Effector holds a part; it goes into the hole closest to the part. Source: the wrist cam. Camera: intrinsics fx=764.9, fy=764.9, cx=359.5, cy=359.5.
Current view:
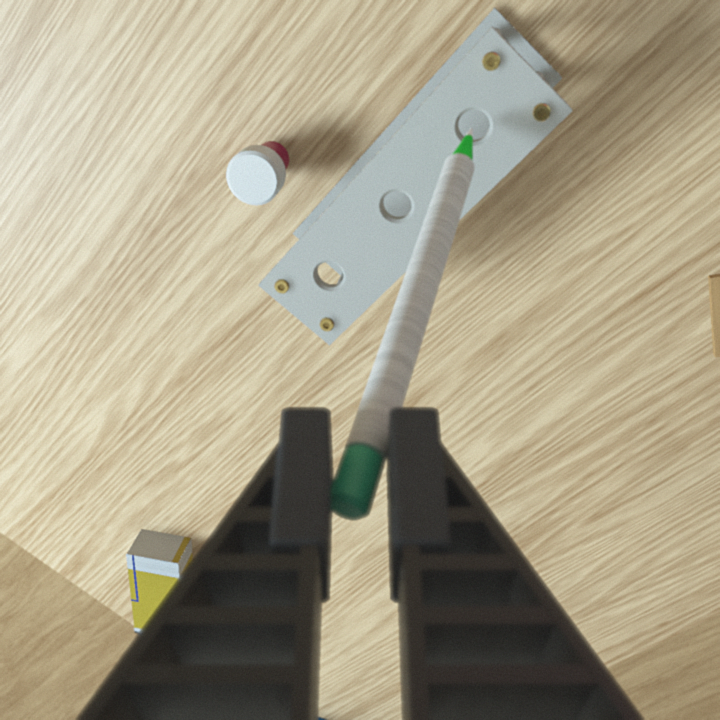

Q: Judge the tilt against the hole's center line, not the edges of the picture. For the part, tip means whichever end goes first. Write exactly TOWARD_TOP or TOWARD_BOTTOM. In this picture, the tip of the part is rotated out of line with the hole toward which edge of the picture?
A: TOWARD_TOP
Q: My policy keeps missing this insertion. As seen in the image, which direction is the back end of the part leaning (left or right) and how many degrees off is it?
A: Left, 7 degrees
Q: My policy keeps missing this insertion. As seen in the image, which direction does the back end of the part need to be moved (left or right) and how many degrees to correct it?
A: Right, 7 degrees
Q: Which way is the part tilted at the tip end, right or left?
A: Right
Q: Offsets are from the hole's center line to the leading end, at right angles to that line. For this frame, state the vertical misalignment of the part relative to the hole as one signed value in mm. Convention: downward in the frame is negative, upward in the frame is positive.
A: +0.6 mm
